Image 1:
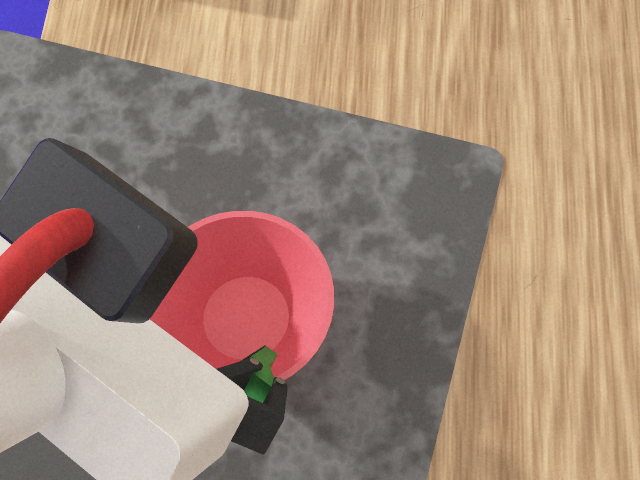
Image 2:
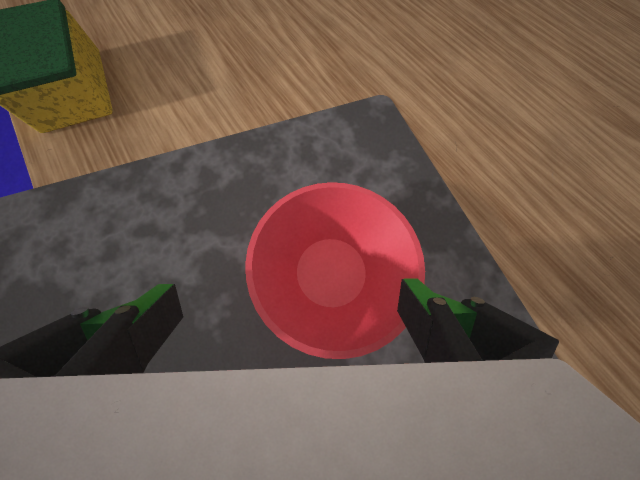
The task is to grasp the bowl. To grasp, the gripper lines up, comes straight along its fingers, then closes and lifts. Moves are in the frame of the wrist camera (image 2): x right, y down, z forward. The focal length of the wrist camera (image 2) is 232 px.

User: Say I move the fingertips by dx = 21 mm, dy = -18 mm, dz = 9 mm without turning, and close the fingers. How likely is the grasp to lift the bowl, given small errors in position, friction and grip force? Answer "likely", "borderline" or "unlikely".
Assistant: borderline
